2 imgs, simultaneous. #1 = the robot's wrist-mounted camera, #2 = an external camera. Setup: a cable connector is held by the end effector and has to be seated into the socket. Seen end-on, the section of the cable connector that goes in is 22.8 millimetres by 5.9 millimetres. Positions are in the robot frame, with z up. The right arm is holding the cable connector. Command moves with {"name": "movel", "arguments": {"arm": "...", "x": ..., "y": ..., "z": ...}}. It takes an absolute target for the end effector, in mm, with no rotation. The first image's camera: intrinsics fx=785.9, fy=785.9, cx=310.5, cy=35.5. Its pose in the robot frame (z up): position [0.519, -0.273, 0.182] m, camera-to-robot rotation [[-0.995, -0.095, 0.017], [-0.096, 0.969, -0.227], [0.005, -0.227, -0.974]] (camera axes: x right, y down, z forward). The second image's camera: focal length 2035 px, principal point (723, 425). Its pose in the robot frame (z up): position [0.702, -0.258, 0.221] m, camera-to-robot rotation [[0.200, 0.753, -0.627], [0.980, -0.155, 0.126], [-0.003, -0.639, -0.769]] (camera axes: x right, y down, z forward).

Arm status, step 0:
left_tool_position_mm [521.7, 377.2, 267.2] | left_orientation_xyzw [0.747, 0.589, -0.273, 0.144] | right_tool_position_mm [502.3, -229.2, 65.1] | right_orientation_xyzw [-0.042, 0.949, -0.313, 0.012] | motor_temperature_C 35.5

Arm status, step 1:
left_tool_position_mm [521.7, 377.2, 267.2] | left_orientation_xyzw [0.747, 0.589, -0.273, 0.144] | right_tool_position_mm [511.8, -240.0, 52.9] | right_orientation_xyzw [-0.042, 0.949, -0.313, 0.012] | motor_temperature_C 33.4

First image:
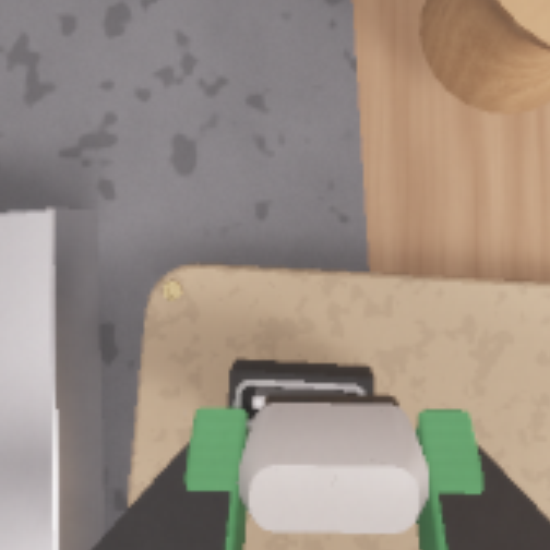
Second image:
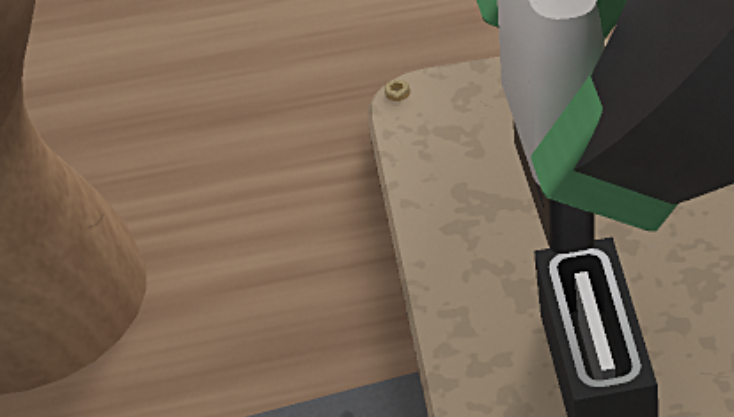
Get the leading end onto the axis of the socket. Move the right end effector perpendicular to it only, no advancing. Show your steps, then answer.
Now at [511.8, -240.0, 52.9]
Move by [4.8, 3.5, 0.0]
x: 511.8 + 4.8 = 516.6
y: -240.0 + 3.5 = -236.5
z: 52.9 + 0.0 = 52.9
Answer: {"name": "movel", "arguments": {"arm": "right", "x": 516.6, "y": -236.5, "z": 52.9}}

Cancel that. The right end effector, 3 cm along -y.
{"name": "movel", "arguments": {"arm": "right", "x": 511.8, "y": -270.0, "z": 52.9}}
